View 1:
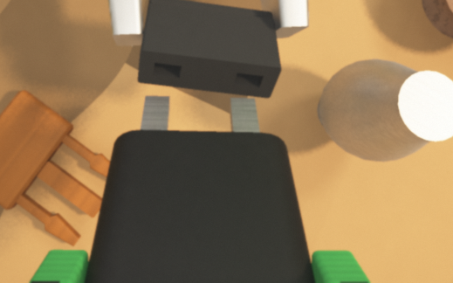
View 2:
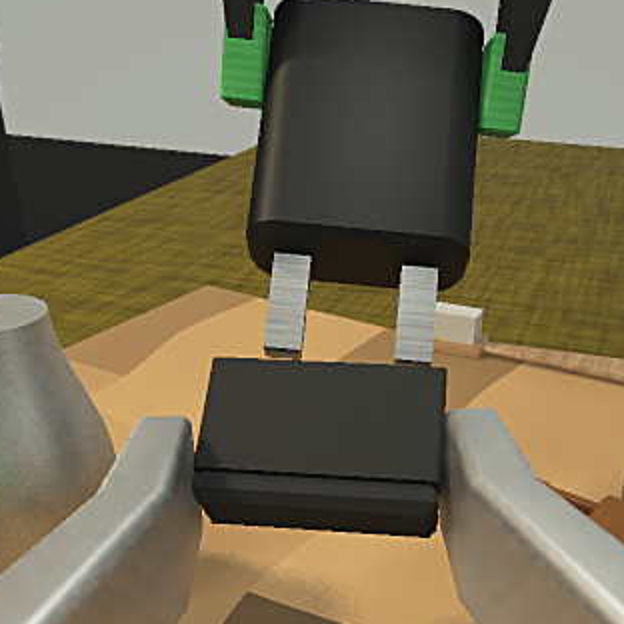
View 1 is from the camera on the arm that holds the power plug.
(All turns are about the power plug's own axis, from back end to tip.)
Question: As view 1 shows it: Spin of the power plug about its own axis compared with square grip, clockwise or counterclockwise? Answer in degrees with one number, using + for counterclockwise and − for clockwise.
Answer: -2
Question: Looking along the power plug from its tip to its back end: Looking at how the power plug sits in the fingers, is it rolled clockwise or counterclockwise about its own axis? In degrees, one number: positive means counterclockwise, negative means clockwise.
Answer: 2
